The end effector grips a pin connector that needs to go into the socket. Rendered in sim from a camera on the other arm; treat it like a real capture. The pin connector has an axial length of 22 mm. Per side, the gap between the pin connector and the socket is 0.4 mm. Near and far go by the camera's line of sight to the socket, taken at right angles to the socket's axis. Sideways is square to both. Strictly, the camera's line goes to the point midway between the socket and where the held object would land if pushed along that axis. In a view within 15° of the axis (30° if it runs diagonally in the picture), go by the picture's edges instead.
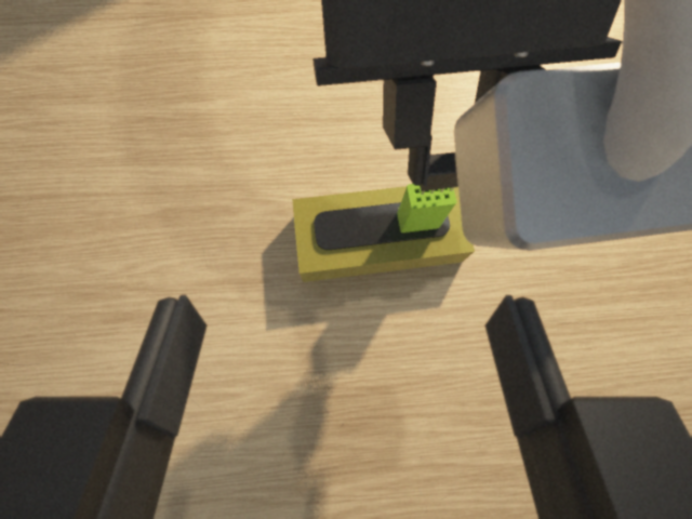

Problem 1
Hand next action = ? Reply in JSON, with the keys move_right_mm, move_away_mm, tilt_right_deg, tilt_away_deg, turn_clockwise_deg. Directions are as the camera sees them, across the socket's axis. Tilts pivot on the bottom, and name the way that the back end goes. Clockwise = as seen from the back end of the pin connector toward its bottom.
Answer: {"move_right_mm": 0.0, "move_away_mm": -0.1, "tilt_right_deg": 0, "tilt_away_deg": 0, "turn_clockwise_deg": 0}

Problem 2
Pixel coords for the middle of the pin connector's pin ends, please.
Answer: (435, 187)

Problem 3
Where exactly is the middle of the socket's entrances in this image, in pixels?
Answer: (431, 193)

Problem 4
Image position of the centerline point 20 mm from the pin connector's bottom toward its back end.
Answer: (446, 165)

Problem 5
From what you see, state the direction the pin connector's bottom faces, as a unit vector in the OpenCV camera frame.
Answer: [-0.02, 0.30, 0.95]

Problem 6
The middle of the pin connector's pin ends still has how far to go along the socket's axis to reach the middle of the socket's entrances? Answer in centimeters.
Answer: 0.69 cm

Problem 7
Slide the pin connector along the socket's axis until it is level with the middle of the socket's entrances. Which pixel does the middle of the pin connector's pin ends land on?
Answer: (431, 193)

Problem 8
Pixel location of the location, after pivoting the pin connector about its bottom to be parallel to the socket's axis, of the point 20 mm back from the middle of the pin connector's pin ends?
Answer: (446, 165)
